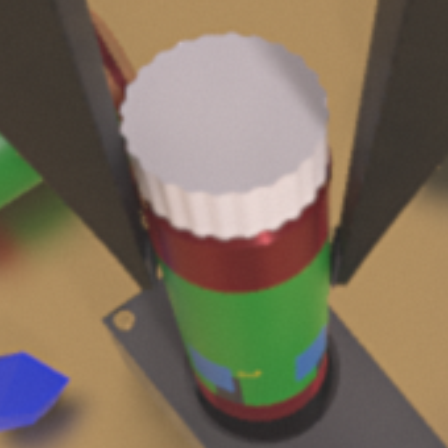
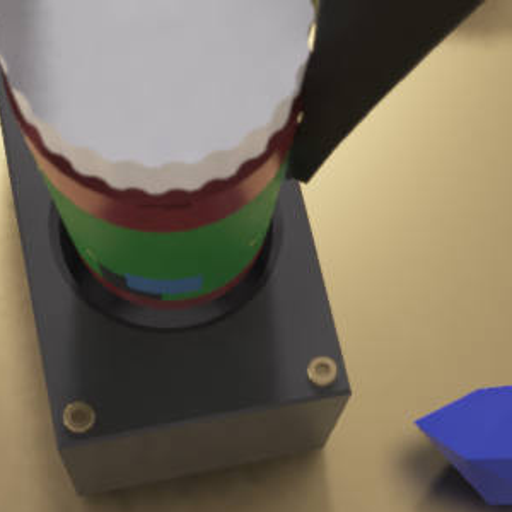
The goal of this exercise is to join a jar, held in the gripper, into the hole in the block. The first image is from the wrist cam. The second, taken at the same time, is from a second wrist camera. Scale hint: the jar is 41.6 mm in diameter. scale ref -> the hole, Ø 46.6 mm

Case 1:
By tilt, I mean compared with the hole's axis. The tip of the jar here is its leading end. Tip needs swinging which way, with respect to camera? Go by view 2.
Toward the camera.
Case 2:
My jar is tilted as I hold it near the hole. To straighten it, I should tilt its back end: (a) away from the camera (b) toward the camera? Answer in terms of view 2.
a
